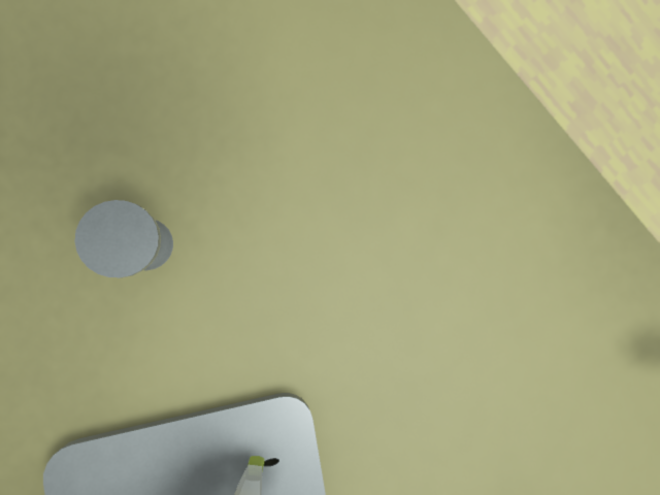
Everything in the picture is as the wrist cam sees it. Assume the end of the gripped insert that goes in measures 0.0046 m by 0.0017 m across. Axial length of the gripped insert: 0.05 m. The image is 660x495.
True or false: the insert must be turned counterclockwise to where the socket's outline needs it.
True

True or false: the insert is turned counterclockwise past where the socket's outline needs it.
False

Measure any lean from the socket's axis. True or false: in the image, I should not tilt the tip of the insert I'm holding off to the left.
False

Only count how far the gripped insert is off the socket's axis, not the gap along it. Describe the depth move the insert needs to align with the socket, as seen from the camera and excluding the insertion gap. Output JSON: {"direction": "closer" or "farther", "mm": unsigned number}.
{"direction": "farther", "mm": 1.8}

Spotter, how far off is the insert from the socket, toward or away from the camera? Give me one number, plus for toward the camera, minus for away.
+1.8 mm

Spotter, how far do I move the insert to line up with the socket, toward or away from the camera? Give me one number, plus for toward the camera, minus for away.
-1.8 mm

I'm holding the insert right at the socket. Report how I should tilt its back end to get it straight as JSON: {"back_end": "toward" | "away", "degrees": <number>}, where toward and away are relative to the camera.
{"back_end": "toward", "degrees": 9}

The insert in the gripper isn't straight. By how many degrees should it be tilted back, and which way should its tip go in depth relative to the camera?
9°, tip away from the camera

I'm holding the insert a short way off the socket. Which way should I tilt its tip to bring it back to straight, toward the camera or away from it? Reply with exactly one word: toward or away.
away

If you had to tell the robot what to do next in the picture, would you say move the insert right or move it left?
I'd say move it right.

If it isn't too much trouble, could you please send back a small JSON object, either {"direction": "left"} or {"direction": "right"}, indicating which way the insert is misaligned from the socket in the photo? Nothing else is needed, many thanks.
{"direction": "left"}

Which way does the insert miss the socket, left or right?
left
